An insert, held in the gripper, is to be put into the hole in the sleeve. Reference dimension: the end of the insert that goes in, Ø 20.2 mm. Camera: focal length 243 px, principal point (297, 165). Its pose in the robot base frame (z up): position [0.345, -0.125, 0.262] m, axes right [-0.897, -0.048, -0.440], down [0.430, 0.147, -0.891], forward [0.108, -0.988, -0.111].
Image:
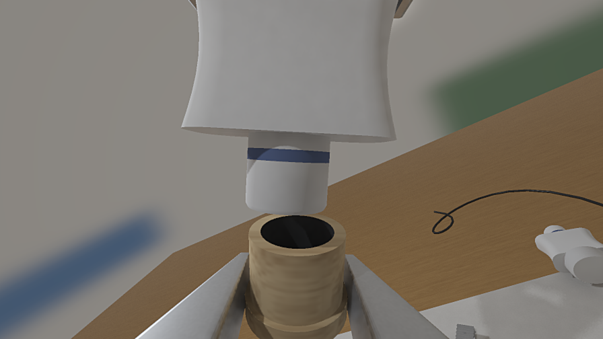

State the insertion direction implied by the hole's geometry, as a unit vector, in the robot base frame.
[0.46, -0.04, -0.89]

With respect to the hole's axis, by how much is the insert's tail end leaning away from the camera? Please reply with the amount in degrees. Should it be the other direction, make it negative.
+8

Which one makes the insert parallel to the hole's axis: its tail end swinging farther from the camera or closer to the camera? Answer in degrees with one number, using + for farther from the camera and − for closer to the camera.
-8

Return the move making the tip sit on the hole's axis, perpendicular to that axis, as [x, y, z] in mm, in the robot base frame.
[-2.5, -5.1, -1.0]

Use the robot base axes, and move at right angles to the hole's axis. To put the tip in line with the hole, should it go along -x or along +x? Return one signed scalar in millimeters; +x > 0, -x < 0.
-2.5

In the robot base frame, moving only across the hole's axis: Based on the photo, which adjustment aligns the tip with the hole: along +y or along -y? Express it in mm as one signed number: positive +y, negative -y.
-5.1

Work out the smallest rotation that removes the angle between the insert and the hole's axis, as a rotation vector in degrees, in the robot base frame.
[-8, 2, -4]

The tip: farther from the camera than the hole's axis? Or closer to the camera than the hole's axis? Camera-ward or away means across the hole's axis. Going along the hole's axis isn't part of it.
Closer

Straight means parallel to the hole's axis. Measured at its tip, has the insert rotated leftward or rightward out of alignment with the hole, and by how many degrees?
Leftward, 2°

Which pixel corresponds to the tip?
(286, 205)

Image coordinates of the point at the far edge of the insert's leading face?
(286, 198)

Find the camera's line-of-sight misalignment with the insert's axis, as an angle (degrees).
78

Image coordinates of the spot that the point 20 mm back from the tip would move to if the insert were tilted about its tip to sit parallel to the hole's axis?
(286, 125)

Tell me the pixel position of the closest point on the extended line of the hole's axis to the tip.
(297, 199)

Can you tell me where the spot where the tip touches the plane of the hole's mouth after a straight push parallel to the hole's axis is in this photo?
(285, 238)

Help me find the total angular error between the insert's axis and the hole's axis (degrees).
9
